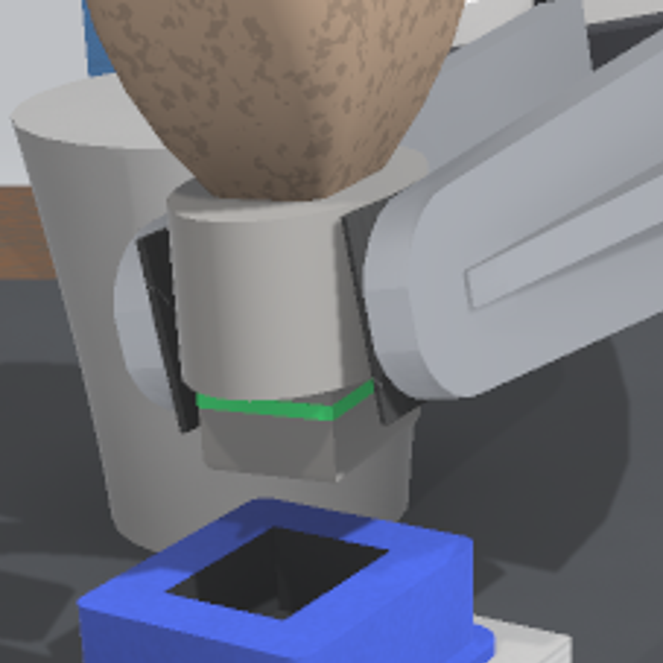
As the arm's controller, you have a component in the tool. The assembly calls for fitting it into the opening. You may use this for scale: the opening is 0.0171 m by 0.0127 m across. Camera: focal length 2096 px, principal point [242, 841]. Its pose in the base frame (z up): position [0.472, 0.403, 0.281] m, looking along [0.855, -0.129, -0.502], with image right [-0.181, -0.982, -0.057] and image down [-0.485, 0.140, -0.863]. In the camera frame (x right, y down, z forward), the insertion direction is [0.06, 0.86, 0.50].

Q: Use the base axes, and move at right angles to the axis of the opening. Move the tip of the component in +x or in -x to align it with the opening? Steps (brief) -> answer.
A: Move right ≈ -3.6 mm, along [-0.19, -0.98, 0.00]
Move away from the camera ≈ -2.5 mm, along [0.98, -0.19, 0.00]
x: -3.6 × -0.19 + -2.5 × 0.98 = -1.8 mm
So: -x
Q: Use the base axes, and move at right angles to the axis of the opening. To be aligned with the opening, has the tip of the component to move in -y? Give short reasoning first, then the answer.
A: Move right ≈ -3.6 mm, along [-0.19, -0.98, 0.00]
Move away from the camera ≈ -2.5 mm, along [0.98, -0.19, 0.00]
y: -3.6 × -0.98 + -2.5 × -0.19 = 4.0 mm
So: no
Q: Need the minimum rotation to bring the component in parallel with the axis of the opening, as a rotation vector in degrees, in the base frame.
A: [1, -1, 0]
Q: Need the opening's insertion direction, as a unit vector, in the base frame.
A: [0.00, 0.00, -1.00]
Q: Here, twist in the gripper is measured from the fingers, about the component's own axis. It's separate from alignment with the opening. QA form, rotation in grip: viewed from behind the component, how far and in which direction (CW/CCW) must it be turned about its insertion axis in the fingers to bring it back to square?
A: 7° CW
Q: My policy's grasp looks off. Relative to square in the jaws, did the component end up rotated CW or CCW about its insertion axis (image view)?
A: CCW
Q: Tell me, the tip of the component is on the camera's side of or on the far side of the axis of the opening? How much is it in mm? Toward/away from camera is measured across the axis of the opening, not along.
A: far side, 2.5 mm
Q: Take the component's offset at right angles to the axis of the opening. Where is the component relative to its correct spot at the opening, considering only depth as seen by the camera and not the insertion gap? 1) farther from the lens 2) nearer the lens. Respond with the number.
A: 1
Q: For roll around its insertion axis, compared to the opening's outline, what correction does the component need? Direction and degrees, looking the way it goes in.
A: Clockwise 7°
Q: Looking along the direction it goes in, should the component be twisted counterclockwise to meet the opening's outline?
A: No.
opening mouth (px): [278, 571]
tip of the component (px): [314, 445]
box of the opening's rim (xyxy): [162, 526, 391, 620]
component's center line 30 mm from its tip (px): [293, 81]
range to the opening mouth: 18.6 cm
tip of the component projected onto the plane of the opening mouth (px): [319, 558]
